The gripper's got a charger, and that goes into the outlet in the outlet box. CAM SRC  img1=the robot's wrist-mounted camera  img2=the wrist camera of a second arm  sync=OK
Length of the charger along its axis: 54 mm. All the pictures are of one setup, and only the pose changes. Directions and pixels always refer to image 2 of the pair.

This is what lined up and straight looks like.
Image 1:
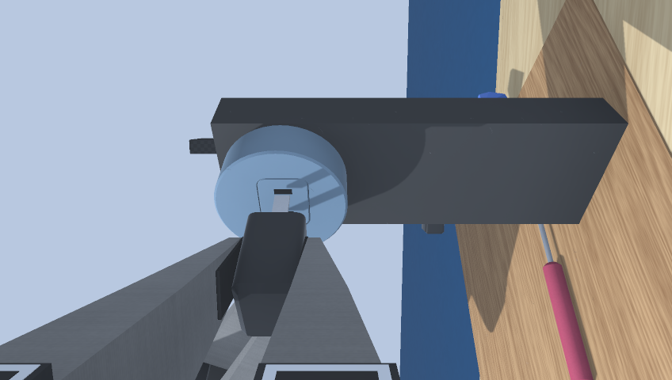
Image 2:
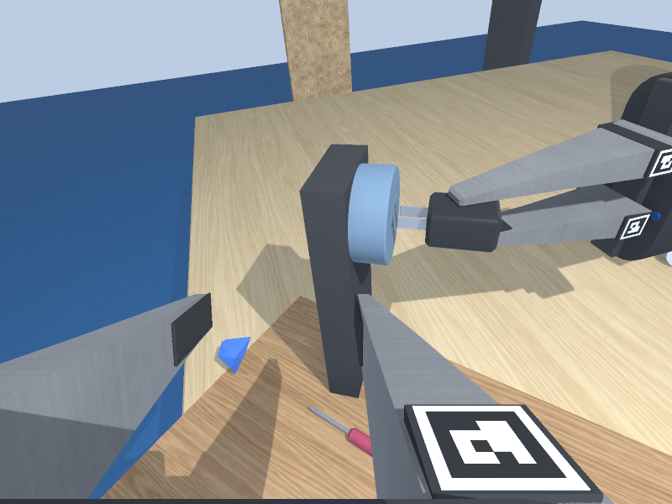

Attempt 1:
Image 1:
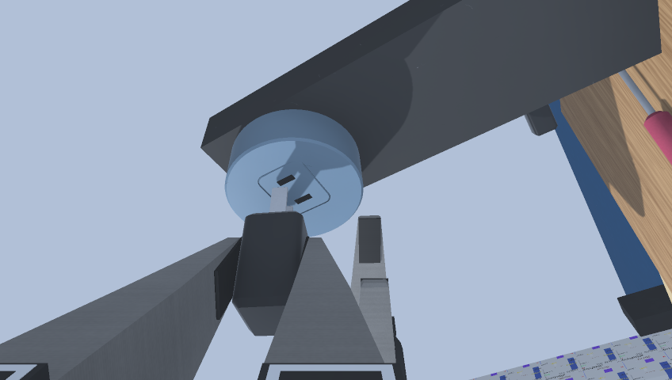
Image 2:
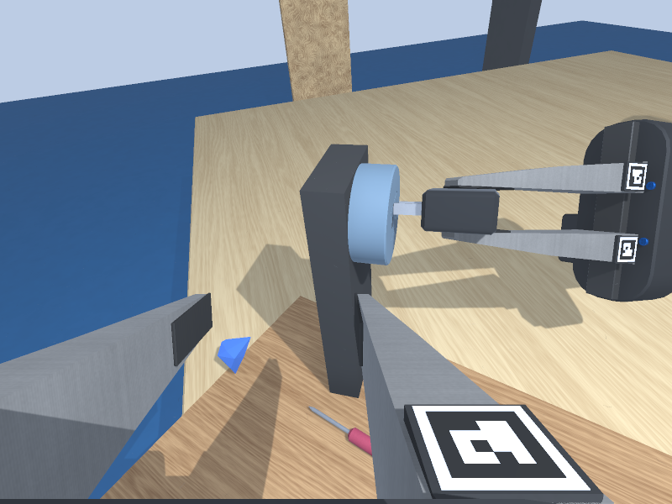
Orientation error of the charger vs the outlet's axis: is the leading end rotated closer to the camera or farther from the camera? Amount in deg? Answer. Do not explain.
farther, 7°
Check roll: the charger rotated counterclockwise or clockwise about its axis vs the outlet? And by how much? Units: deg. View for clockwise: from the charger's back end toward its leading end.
clockwise, 25°
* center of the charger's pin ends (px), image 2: (395, 207)
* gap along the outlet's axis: 1.0 mm

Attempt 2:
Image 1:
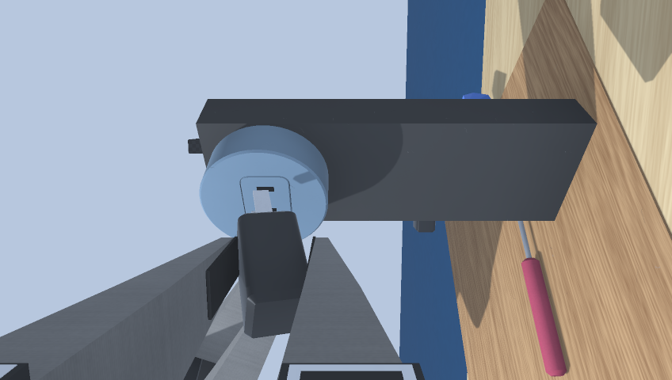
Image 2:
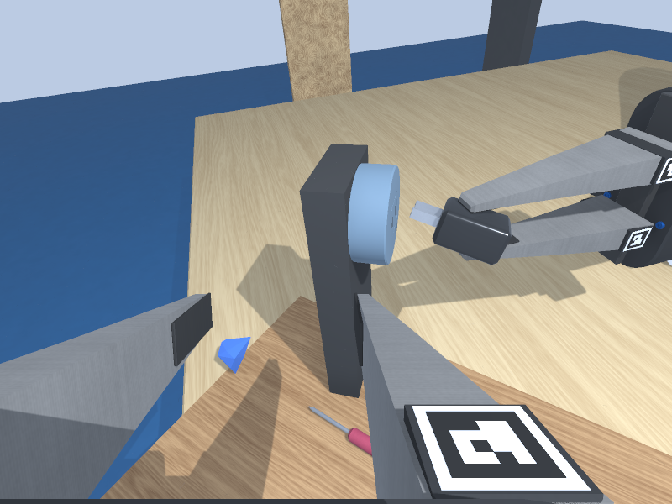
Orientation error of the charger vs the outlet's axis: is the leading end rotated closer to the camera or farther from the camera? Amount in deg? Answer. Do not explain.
closer, 1°
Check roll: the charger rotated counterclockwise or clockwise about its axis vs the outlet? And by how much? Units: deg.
clockwise, 10°
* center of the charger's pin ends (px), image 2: (412, 208)
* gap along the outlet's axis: 10.1 mm

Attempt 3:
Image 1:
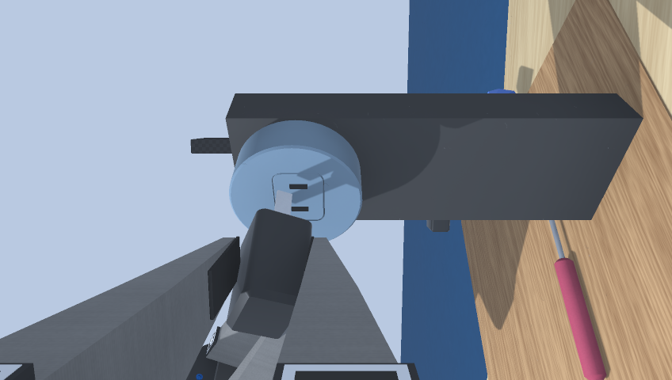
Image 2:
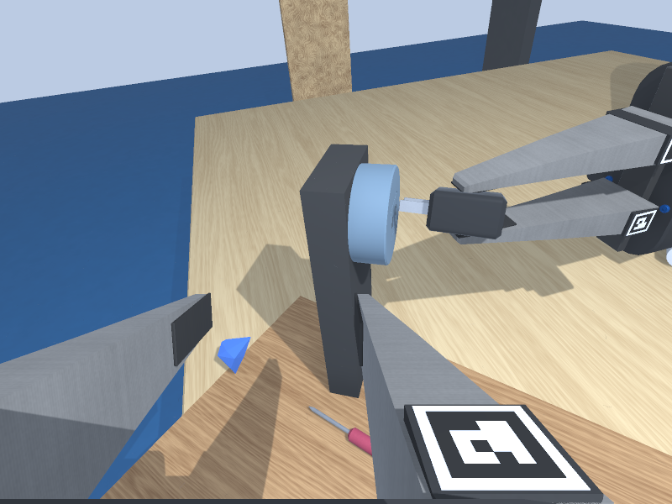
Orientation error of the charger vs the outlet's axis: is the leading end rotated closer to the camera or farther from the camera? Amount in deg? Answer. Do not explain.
farther, 5°
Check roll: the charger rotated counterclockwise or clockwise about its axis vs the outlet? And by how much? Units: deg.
clockwise, 23°
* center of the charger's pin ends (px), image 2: (401, 204)
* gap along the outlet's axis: 4.0 mm

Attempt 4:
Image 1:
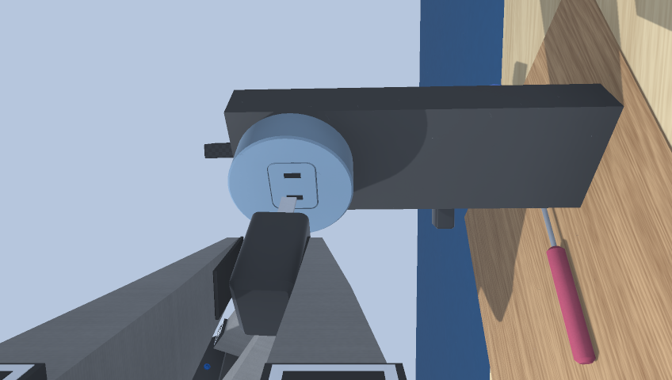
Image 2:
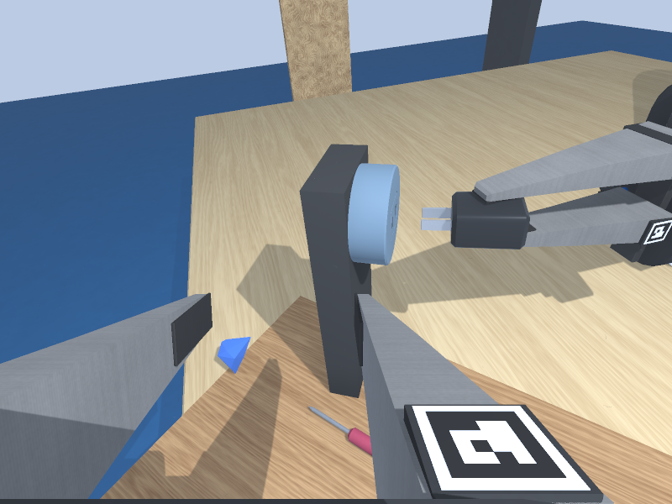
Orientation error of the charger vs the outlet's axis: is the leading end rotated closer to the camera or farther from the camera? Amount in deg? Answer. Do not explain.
0°
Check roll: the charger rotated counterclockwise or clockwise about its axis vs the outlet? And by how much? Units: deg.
0°
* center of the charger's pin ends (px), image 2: (421, 218)
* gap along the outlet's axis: 15.8 mm
